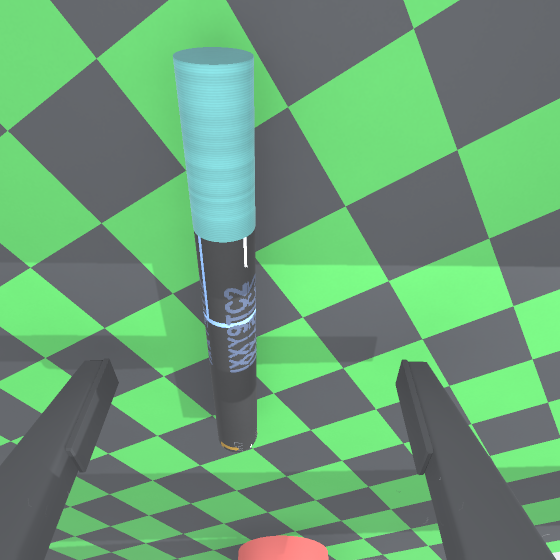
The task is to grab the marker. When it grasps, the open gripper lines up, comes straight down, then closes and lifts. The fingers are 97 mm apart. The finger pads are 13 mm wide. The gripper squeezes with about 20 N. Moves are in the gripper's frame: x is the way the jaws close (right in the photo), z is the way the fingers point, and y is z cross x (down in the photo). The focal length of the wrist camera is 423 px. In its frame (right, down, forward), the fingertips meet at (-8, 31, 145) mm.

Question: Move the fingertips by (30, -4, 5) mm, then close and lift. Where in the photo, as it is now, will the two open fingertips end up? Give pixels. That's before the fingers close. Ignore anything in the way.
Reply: (204, 350) and (486, 351)

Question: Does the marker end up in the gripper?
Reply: Yes.

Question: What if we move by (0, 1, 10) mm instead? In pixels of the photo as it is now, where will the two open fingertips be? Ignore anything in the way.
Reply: (123, 351) and (392, 352)

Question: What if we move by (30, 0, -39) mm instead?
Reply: (180, 484) and (540, 487)
